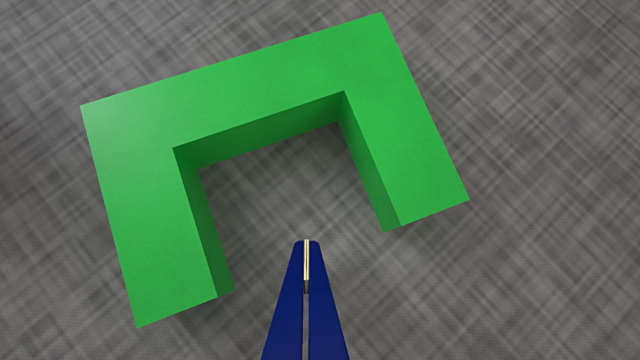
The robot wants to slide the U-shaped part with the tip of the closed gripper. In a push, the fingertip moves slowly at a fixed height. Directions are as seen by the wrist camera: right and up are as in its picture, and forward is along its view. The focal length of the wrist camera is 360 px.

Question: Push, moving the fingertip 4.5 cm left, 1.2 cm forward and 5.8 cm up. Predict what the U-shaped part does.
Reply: It slides, and turns clockwise by about 20° (seen from above).

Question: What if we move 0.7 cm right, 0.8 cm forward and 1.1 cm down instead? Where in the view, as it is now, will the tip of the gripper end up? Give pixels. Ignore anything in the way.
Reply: (327, 271)

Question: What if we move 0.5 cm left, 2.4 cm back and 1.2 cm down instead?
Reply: (285, 307)

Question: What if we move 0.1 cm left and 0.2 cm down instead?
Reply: (302, 252)

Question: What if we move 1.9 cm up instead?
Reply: (306, 190)

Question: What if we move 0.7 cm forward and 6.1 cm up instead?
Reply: (307, 74)

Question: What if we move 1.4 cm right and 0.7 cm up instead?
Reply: (346, 225)
